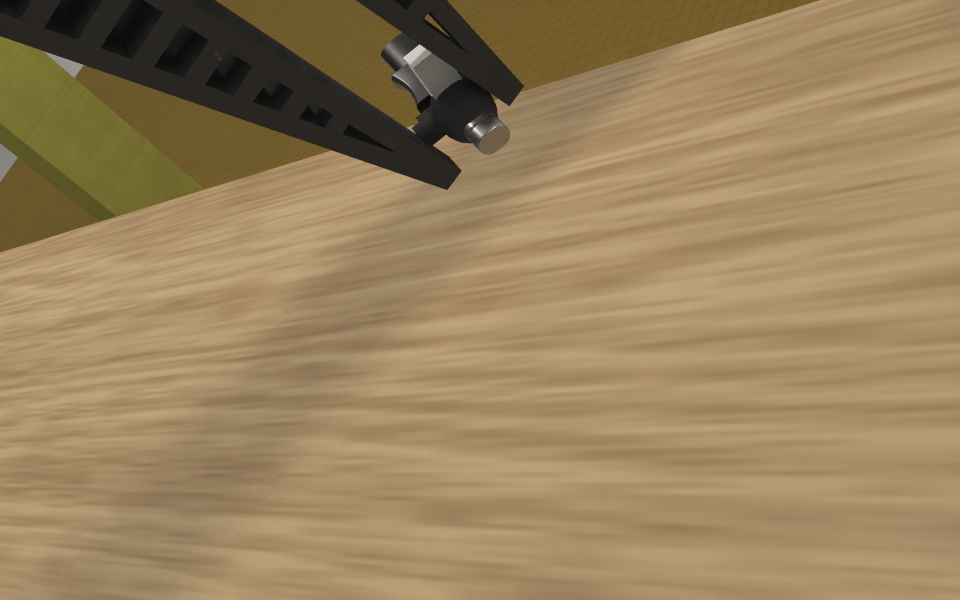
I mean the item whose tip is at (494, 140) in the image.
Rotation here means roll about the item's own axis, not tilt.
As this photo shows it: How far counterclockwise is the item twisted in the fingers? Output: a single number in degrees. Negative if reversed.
-18

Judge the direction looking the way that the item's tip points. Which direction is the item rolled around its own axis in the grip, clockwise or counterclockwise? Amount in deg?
18° counterclockwise
